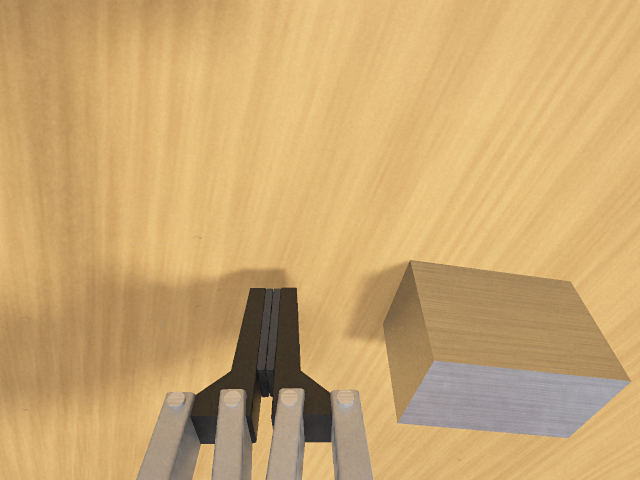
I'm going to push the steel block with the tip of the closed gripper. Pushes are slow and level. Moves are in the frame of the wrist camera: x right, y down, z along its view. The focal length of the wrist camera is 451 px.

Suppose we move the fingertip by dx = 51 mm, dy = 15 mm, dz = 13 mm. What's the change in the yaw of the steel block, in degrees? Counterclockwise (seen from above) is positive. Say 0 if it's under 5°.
13

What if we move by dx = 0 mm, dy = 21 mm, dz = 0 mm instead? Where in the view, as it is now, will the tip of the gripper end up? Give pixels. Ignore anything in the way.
[274, 361]

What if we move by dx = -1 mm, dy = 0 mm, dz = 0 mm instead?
[272, 303]

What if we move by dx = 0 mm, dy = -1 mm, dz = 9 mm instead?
[277, 298]
